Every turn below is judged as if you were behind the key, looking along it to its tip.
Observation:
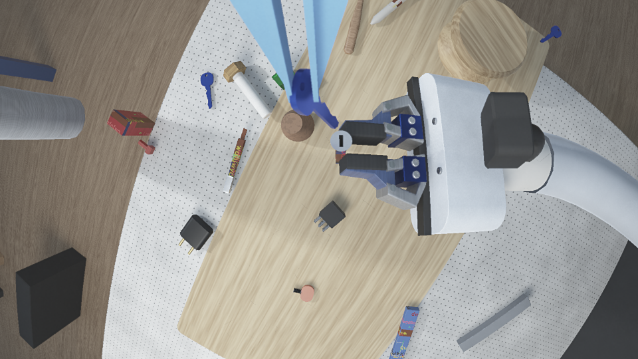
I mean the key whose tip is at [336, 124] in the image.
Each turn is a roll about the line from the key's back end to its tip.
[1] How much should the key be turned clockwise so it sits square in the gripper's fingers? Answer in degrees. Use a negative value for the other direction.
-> -16
